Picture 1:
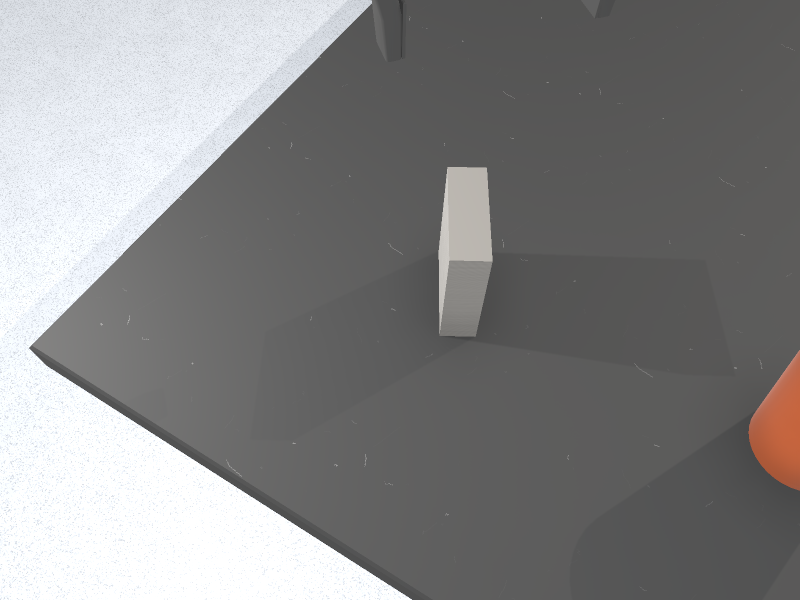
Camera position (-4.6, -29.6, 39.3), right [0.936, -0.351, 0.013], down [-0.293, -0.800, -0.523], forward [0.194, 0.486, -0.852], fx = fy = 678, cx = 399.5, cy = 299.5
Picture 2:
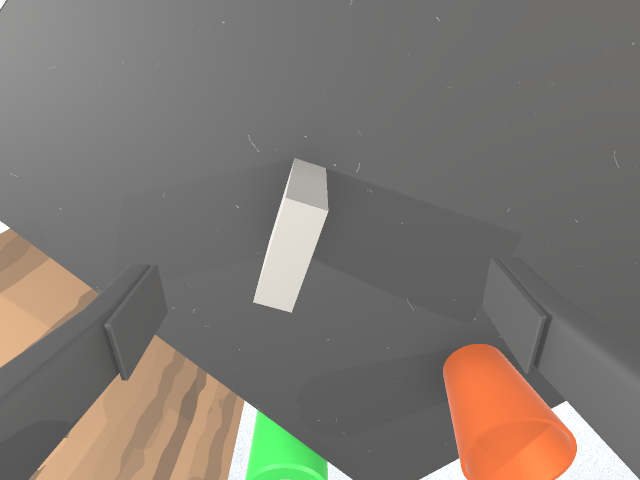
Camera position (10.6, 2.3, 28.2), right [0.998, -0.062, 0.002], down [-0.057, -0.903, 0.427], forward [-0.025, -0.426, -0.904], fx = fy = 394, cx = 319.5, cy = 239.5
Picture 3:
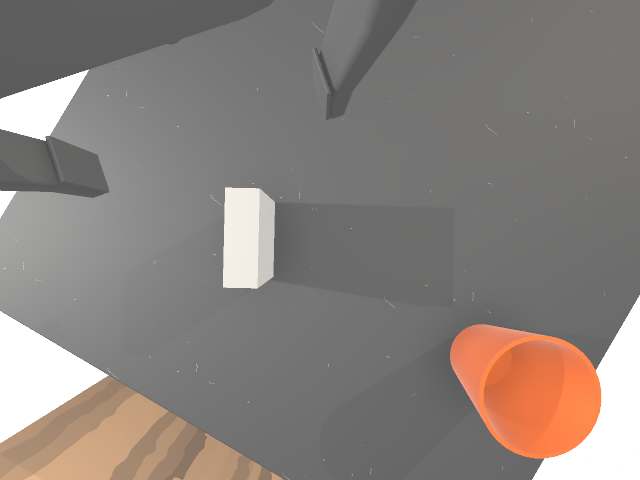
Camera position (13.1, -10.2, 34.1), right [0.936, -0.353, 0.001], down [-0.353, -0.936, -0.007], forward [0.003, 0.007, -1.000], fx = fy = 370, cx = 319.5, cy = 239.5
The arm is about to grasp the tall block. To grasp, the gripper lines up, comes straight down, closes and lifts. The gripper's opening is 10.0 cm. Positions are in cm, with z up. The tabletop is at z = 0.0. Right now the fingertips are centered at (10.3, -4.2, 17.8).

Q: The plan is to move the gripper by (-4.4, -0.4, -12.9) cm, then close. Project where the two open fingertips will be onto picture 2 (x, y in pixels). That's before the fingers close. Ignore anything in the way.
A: (169, 185) and (331, 181)

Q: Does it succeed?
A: Yes

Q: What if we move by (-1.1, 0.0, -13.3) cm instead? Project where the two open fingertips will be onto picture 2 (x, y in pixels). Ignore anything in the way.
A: (223, 173) and (384, 169)

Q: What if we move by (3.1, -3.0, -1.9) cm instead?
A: (277, 324) and (538, 319)
